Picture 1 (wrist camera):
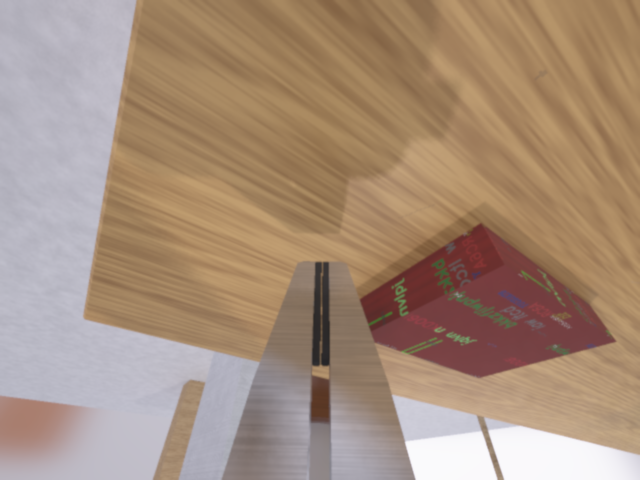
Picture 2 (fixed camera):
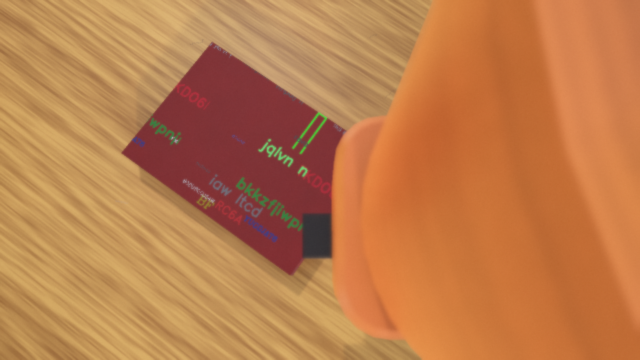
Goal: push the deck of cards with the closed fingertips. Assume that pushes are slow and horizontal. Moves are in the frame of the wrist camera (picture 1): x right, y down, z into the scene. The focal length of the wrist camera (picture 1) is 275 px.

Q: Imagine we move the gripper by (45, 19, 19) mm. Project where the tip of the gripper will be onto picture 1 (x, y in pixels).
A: (422, 303)

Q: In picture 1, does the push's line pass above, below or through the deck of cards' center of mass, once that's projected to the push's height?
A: Through it

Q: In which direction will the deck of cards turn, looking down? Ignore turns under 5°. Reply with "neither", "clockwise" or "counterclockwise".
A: neither
